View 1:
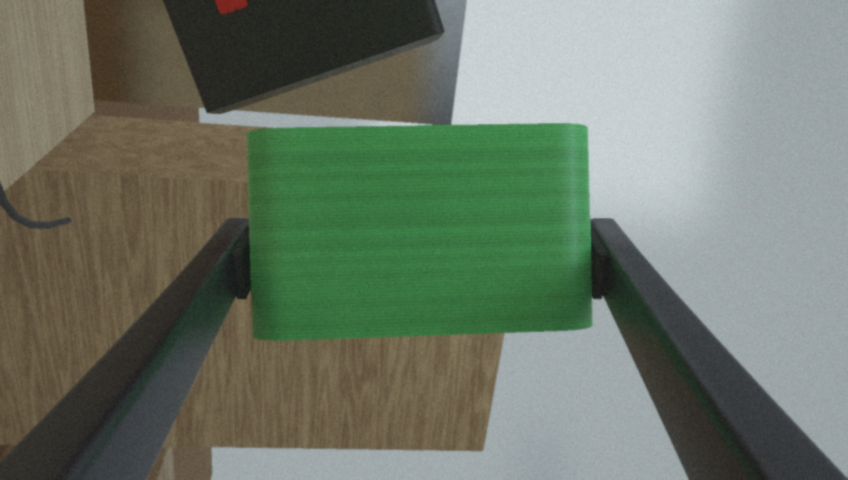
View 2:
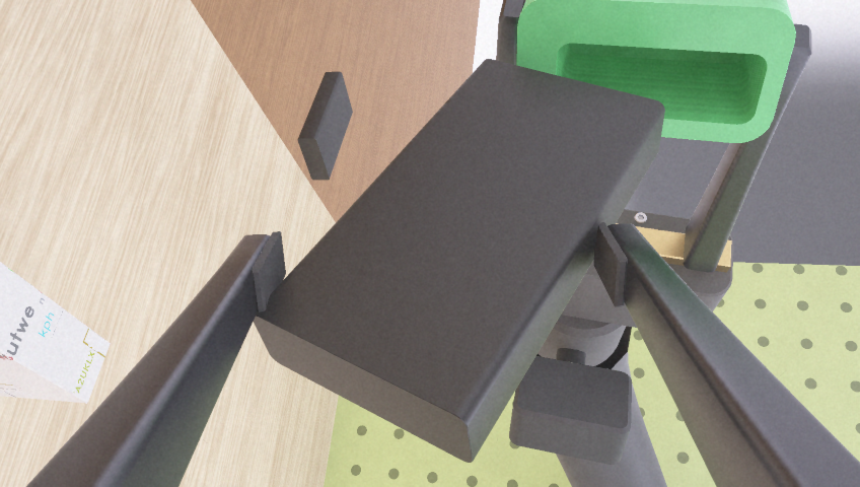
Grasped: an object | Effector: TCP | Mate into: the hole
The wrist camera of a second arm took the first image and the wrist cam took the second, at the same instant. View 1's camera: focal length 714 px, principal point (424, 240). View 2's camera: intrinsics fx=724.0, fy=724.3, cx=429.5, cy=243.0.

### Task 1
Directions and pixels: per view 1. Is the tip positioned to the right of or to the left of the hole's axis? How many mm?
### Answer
19.8 mm left
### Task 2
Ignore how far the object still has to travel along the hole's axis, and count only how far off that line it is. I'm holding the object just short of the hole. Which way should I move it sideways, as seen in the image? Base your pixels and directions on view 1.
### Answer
Right.
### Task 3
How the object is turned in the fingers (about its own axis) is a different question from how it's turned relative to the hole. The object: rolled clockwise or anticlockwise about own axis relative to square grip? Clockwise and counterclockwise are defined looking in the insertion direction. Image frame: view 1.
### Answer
Anticlockwise
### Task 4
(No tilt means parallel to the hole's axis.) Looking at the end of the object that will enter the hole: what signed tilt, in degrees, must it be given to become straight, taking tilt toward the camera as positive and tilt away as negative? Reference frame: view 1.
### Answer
9°
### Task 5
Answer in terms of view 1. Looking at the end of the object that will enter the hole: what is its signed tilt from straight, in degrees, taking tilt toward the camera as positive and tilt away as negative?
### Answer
-9°
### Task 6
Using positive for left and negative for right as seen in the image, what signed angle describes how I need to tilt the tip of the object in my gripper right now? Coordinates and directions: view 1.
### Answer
18°
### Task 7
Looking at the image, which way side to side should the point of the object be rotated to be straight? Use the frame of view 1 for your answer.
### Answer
Left
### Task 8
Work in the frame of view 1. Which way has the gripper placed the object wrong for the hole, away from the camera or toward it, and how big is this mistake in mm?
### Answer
Toward the camera, 1.5 mm.
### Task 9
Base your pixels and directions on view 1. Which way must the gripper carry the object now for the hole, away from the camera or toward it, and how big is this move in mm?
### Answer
Away from the camera, 1.5 mm.
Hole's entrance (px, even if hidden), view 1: (431, 136)
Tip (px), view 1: (328, 74)
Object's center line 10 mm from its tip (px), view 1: (309, 23)
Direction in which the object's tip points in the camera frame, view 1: [0.32, 0.93, 0.18]
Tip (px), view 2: (568, 106)
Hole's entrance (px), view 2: (655, 84)
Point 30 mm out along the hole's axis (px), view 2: (651, 148)
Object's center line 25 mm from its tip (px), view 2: (520, 169)
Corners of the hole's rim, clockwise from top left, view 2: (557, 42), (770, 55), (752, 125), (553, 109)
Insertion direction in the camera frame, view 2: [0.25, -0.62, 0.74]
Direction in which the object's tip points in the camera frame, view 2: [0.53, -0.67, 0.53]
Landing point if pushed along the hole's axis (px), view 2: (573, 83)
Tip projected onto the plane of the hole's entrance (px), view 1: (329, 137)
